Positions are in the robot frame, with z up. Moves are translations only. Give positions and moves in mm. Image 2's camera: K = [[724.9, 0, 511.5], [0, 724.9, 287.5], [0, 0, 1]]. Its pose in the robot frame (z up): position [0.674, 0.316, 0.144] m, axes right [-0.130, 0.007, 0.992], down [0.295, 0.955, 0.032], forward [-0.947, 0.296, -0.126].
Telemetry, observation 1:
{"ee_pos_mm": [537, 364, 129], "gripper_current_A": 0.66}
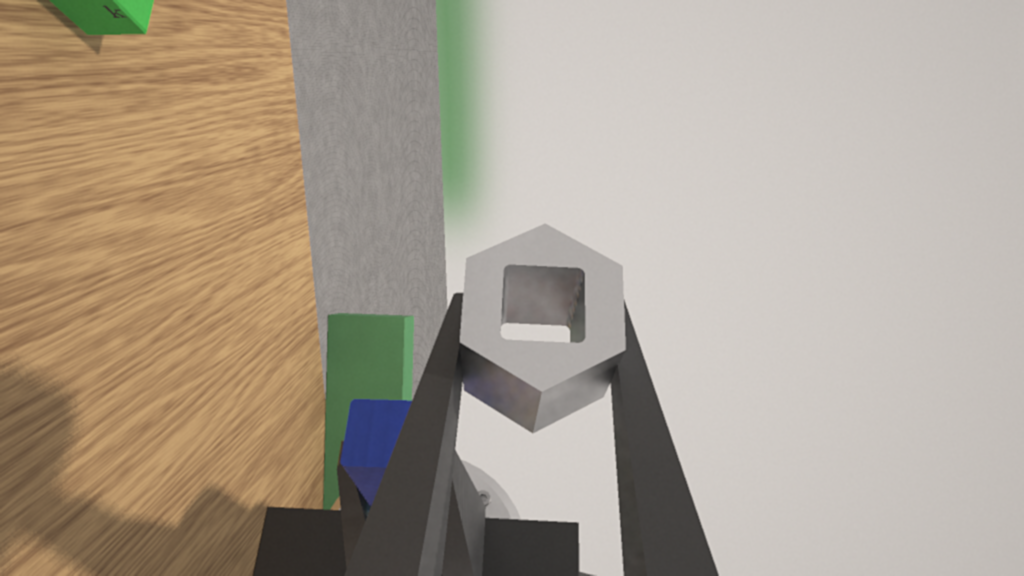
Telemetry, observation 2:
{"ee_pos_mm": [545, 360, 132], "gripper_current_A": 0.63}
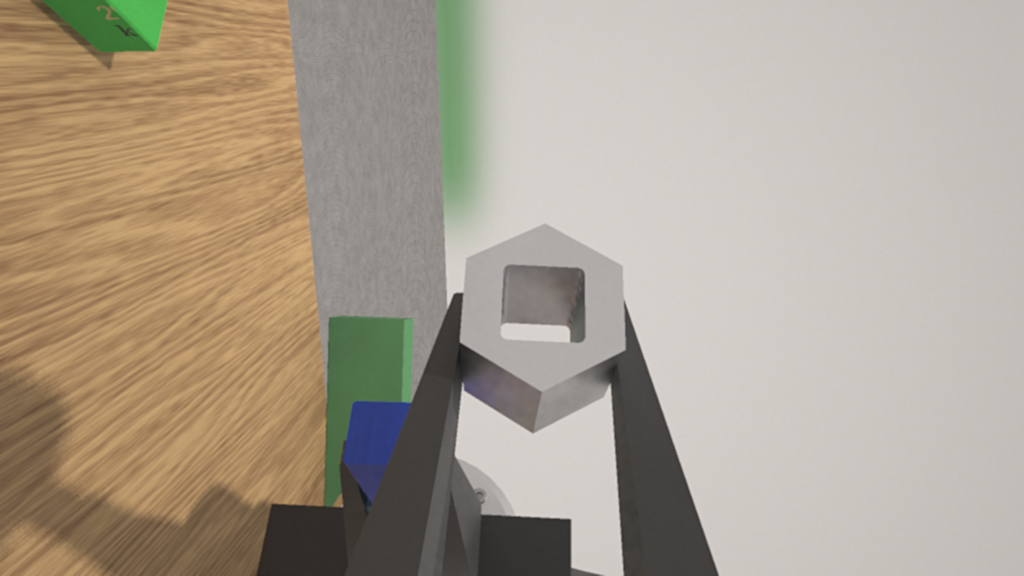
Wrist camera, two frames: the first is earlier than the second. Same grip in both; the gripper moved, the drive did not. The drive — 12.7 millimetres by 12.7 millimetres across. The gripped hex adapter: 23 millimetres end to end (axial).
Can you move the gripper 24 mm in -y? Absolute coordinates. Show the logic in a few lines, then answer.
Now at [545, 360, 132]
Move by [0, -24, 0]
x: 545 + 0 = 545
y: 360 - 24 = 336
z: 132 + 0 = 132
Final answer: [545, 336, 132]
